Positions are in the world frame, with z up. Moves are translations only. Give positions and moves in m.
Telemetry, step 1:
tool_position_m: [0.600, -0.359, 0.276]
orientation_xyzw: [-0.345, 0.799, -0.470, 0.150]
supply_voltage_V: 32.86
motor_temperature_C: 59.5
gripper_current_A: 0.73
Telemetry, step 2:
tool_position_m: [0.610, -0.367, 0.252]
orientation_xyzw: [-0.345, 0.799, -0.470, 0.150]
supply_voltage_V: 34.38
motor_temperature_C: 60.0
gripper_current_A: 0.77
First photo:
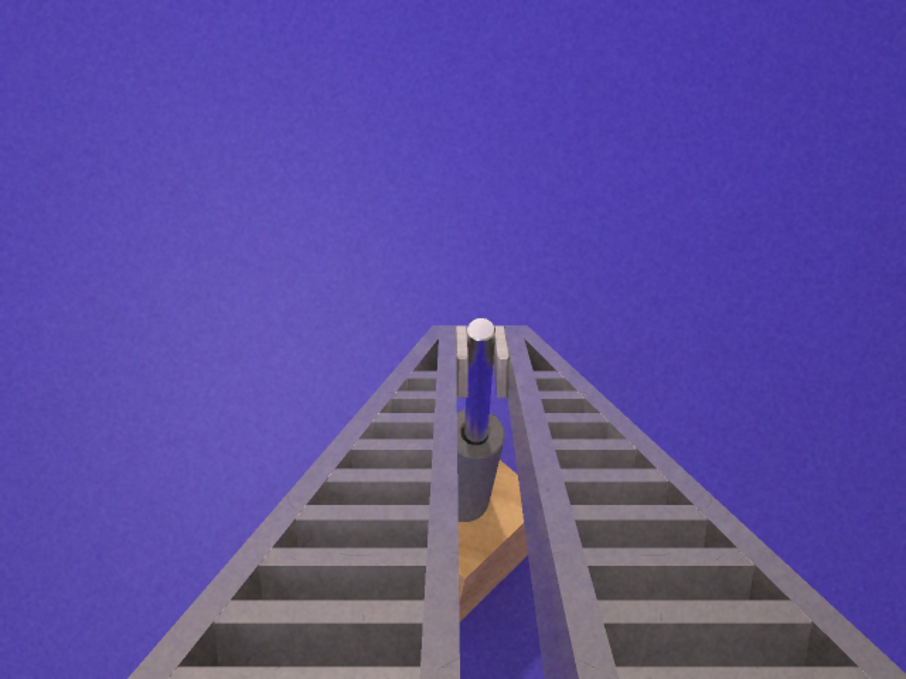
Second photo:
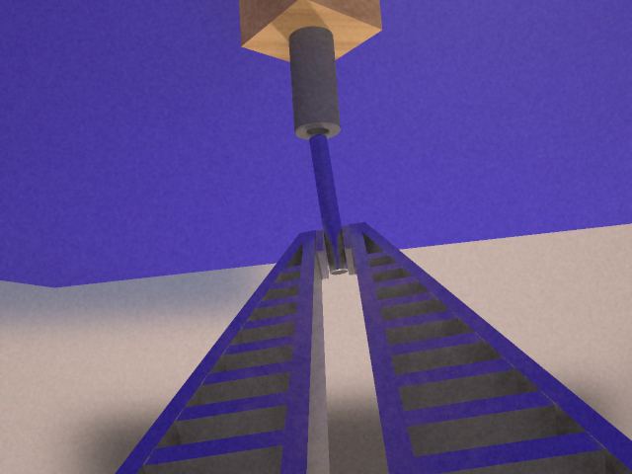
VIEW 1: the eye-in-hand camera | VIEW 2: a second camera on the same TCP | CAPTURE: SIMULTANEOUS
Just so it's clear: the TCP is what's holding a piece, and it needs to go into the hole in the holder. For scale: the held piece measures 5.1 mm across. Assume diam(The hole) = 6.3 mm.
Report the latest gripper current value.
0.77 A
